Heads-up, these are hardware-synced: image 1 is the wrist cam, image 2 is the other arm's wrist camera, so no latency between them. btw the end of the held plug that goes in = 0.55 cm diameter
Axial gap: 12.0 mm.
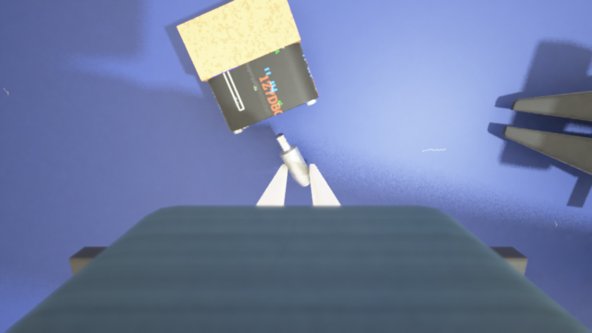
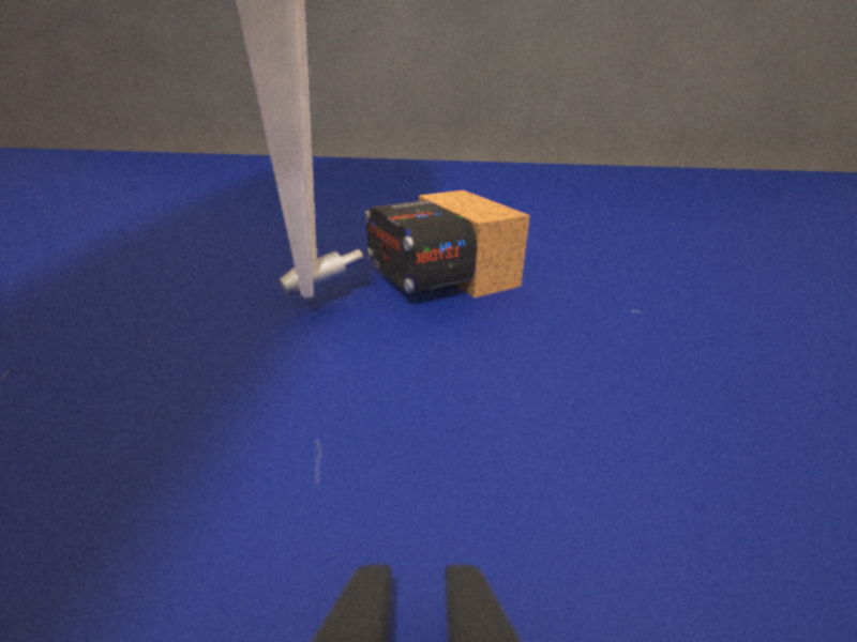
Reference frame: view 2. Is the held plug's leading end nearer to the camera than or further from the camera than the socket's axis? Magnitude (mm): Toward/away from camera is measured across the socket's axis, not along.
Nearer, 2 mm
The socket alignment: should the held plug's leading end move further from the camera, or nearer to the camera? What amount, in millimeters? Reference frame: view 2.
Further, 2 mm
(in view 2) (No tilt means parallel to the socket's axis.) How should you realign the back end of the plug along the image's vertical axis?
Tilt it up
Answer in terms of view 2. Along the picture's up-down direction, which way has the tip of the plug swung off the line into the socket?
Upward
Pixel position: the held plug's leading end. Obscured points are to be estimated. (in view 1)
(279, 134)
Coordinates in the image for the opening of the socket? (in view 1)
(269, 116)
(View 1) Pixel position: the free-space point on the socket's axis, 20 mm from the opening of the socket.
(281, 147)
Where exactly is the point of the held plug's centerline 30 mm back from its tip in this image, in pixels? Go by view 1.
(301, 174)
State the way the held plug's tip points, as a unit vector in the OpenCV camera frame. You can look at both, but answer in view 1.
[-0.45, -0.79, -0.41]
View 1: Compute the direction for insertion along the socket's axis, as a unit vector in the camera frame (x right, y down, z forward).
[-0.36, -0.90, -0.26]
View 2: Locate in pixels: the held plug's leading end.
(361, 254)
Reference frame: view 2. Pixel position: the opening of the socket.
(385, 251)
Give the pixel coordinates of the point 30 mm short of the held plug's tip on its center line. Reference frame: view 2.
(299, 280)
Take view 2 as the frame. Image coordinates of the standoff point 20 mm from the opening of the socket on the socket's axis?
(343, 259)
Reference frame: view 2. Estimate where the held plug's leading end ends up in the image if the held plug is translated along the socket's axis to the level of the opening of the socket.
(386, 250)
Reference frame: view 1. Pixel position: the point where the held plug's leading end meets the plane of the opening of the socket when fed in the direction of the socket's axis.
(271, 115)
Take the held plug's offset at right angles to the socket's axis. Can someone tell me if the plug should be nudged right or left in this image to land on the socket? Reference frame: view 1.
It should be nudged left.
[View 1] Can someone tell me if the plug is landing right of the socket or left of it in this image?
It's landing right of it.
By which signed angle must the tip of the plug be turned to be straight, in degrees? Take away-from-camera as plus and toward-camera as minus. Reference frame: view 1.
+10°
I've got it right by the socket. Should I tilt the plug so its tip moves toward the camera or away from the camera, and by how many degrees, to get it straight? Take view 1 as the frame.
Tip away from the camera, 10°
